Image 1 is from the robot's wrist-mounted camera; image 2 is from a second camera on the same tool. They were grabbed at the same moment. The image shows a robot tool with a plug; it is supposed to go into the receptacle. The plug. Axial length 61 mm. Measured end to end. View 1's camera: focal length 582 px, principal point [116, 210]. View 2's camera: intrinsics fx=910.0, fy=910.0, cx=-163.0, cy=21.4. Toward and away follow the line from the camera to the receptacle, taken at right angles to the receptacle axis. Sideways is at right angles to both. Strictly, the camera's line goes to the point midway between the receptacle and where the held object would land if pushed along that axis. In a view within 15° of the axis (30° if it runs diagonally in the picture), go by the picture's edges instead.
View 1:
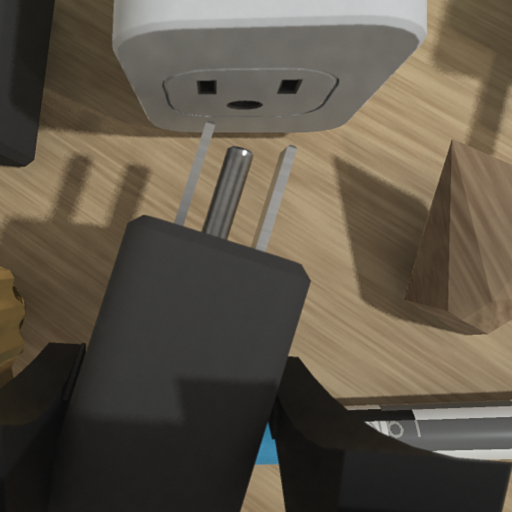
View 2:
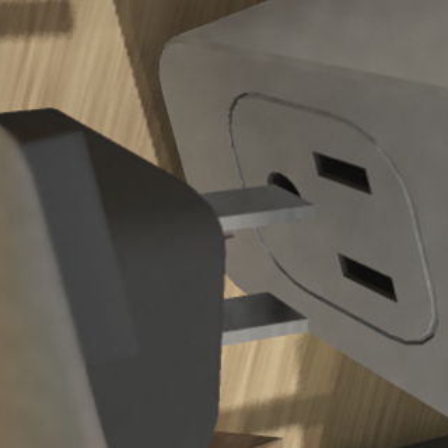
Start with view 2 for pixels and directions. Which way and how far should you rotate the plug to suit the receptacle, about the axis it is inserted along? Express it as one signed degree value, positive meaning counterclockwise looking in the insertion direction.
+4.2°
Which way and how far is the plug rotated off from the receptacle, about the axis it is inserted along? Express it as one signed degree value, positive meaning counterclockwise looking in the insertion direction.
-4.2°
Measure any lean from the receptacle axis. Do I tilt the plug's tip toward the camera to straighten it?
Yes.
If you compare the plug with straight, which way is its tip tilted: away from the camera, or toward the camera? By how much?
Away from the camera, 9.1 degrees
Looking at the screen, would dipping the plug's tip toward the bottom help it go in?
No
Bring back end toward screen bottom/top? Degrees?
Toward screen bottom, 12.7°
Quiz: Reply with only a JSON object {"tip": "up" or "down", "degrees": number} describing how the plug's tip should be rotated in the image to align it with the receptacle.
{"tip": "up", "degrees": 12.7}
